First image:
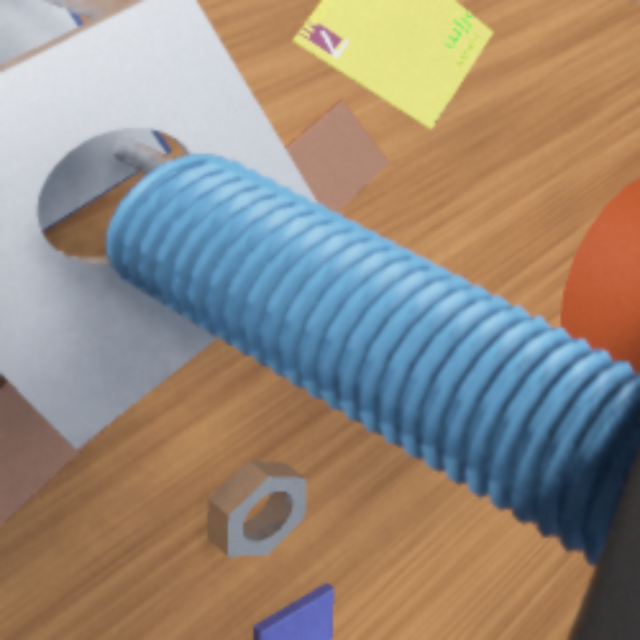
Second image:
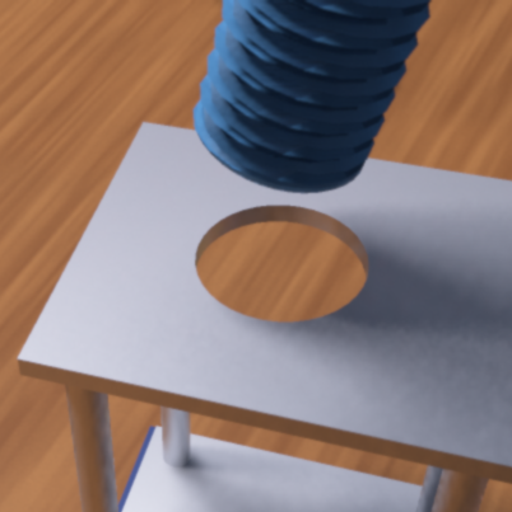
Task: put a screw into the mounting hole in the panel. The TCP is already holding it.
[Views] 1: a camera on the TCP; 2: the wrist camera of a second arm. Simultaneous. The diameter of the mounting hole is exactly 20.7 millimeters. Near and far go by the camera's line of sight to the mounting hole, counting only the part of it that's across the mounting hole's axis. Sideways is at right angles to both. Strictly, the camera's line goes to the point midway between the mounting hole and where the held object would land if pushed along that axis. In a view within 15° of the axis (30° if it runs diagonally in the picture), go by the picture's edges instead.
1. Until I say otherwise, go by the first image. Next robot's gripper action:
Tilt the screw's rear end 13 degrees nearer to the camera, pivoting on its tip. Move the screw 1 mm toward the bottom of the picture and 1 mm further from the camera. Then guide it straight in.
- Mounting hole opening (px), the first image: x=122, y=195
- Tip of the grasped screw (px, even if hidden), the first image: x=177, y=216
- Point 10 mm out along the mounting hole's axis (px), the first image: x=154, y=213
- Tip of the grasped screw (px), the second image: x=279, y=140
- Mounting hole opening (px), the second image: x=281, y=260
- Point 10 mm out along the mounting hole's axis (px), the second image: x=286, y=195
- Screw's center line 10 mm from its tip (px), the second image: x=306, y=61
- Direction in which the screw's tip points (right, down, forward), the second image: [-0.19, 0.66, 0.73]
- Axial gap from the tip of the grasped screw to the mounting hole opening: 17 mm
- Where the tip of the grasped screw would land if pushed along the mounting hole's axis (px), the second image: x=271, y=254
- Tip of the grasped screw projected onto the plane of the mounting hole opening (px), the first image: x=122, y=185

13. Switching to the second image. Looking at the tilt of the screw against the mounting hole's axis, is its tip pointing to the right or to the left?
Left
